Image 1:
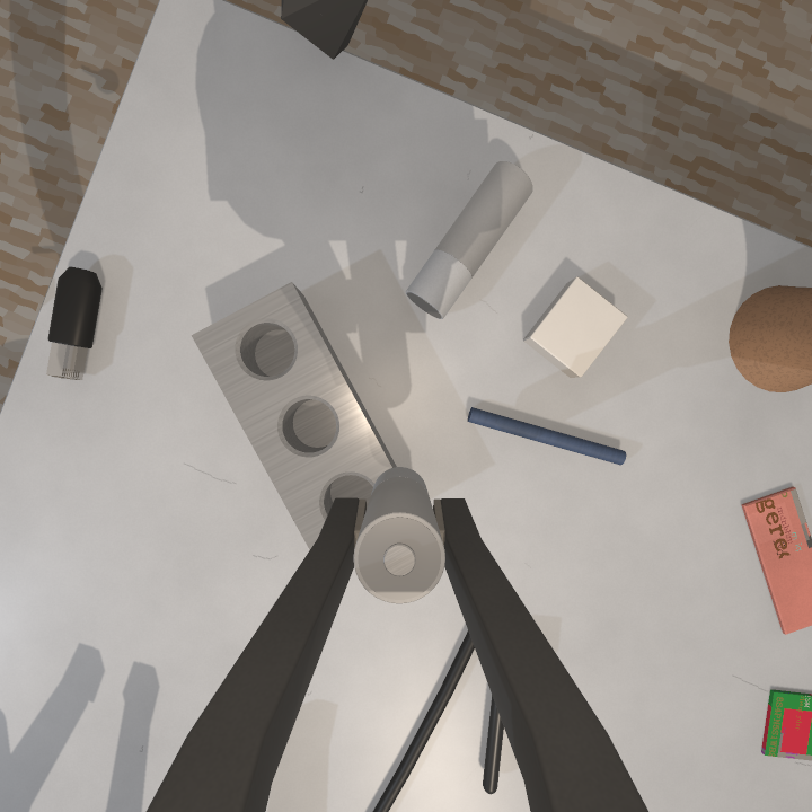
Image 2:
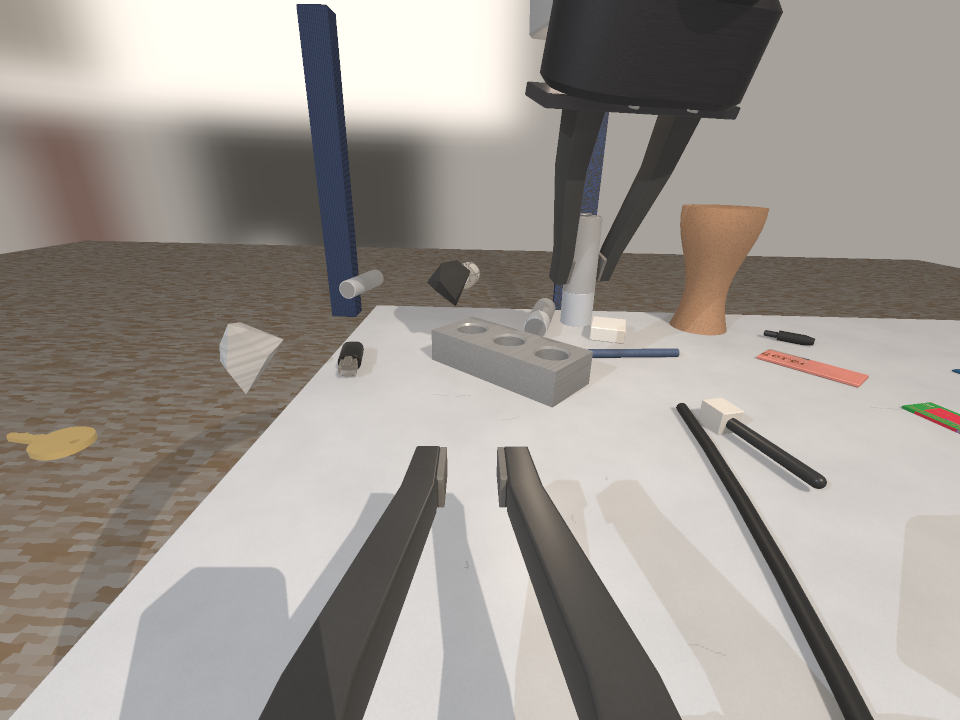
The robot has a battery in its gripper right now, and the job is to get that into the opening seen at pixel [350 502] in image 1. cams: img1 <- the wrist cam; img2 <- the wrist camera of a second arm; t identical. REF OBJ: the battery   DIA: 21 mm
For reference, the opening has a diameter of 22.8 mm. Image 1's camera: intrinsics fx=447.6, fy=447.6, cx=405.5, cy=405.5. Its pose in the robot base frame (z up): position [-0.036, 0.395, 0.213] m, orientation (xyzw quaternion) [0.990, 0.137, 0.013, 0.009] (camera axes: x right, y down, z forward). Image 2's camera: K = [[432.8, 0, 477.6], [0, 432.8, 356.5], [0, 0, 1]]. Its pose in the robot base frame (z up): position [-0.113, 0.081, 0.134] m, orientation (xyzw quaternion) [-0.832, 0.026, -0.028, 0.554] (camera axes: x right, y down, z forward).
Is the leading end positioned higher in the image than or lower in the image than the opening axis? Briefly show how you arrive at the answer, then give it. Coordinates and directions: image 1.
Leading end at (399, 494), opening at (350, 502)
Gap along the axis ≈ 17.4 mm
Pushed straight in, it lands at (399, 485)
Its miss has a component of 17.2 px up in the image
Scale that way ≈ 2.36 px/mm
Offset = 17.2 / 2.36 = 7.3 mm
So: higher

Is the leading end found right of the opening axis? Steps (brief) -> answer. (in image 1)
Leading end at (399, 494), opening at (350, 502)
Gap along the axis ≈ 17.4 mm
Pushed straight in, it lands at (399, 485)
Its miss has a component of 49.3 px right
Scale that way ≈ 2.37 px/mm
Offset = 49.3 / 2.37 = 20.8 mm
So: yes

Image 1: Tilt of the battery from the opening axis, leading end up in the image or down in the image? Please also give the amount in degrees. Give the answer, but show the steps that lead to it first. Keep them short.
Leading end at (399, 494)
50 mm back along its center line: (399, 532)
If it were straight, that would be at (401, 534)
The difference has a component of 1.6 px up in the image
At about 3.65 px/mm, that's 1.6 / 3.65 = 0.4 mm
Its back end leans asin(0.4 / 50) = 0° that way
So: 0°
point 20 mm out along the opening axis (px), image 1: (344, 515)
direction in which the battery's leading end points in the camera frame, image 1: [-0.01, -0.01, 1.00]
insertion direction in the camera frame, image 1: [-0.02, -0.02, 1.00]
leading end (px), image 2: (575, 322)
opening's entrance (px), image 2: (551, 352)
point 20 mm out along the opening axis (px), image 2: (554, 324)
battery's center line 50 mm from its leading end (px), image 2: (582, 248)
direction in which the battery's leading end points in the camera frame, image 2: [0.00, 0.92, 0.38]
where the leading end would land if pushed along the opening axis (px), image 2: (572, 345)
